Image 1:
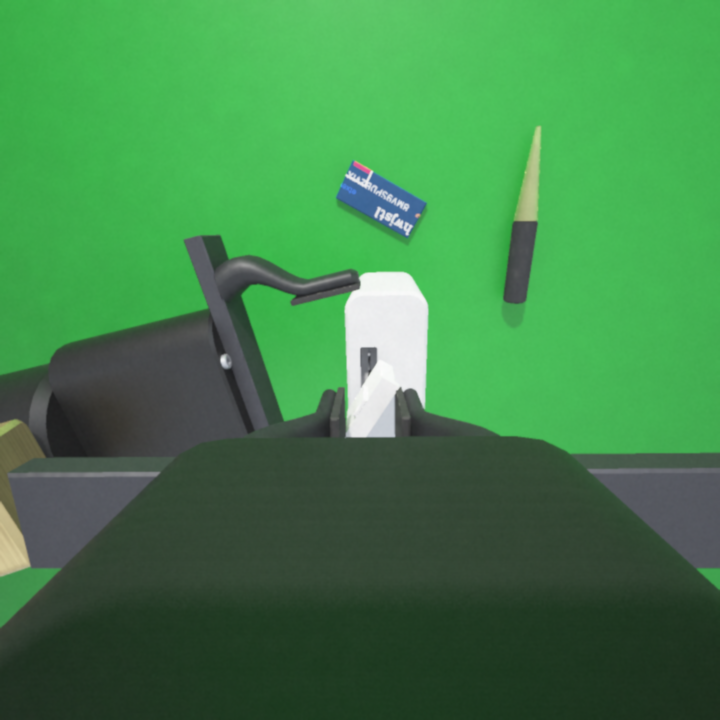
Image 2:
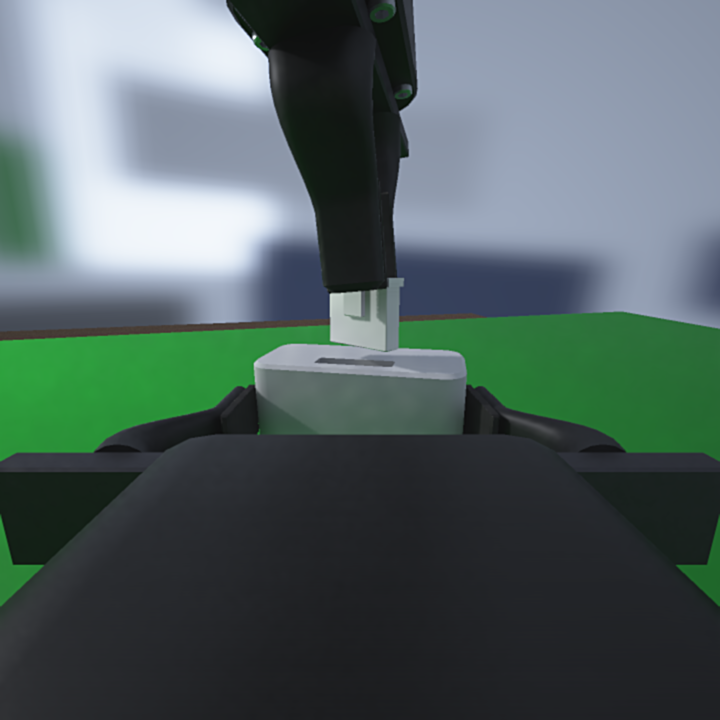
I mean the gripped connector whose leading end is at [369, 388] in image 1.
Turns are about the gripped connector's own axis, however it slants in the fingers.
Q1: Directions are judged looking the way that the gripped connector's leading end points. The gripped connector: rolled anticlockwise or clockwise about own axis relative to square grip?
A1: Clockwise
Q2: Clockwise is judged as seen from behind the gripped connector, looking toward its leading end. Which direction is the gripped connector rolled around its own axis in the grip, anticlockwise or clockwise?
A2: Clockwise
